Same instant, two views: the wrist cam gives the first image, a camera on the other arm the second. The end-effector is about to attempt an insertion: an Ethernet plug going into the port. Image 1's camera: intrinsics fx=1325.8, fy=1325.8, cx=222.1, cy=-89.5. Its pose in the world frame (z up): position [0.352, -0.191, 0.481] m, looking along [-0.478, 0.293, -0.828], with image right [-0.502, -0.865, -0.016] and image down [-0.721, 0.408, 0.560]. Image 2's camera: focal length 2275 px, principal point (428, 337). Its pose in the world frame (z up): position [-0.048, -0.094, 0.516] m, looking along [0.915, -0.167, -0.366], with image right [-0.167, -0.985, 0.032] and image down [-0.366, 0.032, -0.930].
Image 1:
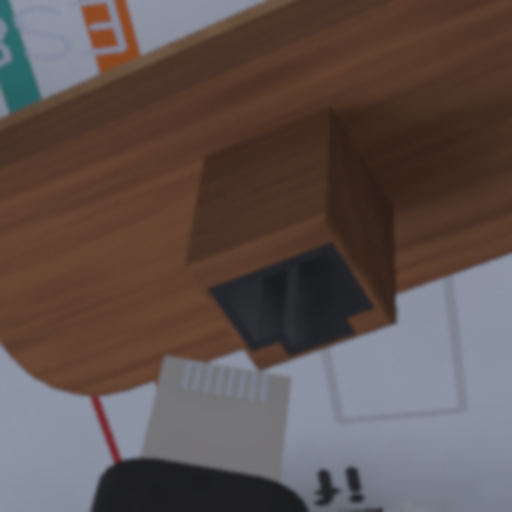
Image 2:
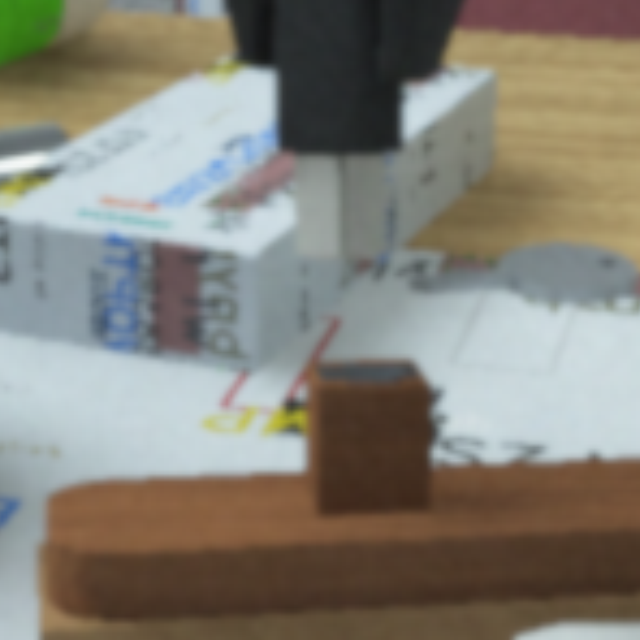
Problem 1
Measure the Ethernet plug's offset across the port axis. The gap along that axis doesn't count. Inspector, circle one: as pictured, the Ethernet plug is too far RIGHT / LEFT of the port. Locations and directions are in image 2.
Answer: Left

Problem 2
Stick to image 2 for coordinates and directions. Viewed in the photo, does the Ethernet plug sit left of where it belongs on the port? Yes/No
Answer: Yes

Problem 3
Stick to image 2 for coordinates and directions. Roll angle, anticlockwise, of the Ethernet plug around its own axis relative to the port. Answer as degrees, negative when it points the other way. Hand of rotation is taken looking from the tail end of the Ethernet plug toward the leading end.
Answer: -35
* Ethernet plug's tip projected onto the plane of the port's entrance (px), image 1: (239, 270)
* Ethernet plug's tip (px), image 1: (224, 392)

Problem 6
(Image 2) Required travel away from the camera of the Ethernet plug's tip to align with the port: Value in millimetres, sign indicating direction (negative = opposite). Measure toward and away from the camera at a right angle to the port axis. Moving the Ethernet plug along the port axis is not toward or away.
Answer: -4.9

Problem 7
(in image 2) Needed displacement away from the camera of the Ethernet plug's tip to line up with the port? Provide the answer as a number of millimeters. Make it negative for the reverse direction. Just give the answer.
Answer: -4.9
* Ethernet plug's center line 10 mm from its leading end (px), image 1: (209, 477)
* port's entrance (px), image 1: (290, 298)
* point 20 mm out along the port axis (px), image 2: (367, 236)
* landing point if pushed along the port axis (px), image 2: (341, 363)
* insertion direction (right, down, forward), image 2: [-0.01, 0.98, 0.22]
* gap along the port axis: 16.3 mm
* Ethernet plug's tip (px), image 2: (341, 255)
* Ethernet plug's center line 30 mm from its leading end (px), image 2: (339, 48)
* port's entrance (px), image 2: (367, 371)
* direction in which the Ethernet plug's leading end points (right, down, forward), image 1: [0.13, -0.38, 0.92]
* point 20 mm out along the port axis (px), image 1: (280, 454)

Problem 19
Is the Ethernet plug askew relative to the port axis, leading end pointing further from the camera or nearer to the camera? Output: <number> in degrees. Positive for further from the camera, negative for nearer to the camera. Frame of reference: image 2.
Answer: -4

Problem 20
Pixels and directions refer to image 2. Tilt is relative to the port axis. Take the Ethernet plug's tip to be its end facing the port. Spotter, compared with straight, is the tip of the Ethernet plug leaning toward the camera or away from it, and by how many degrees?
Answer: Toward the camera, 4°
